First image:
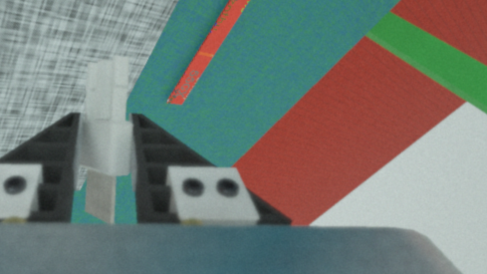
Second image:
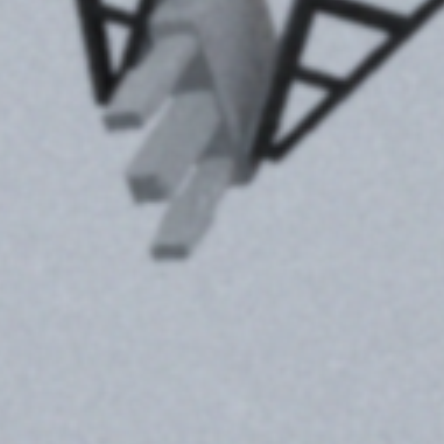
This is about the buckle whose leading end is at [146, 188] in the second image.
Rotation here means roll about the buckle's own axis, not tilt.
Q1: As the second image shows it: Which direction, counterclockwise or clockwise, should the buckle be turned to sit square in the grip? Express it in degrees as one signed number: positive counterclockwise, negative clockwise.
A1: -28.9
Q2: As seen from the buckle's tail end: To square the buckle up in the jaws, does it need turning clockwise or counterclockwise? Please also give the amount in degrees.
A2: counterclockwise, 28.9°
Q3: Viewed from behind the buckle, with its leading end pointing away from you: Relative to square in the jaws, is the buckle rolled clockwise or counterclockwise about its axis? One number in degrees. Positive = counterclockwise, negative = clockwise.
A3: -28.9
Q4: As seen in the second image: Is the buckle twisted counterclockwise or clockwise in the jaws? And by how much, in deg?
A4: counterclockwise, 28.9°
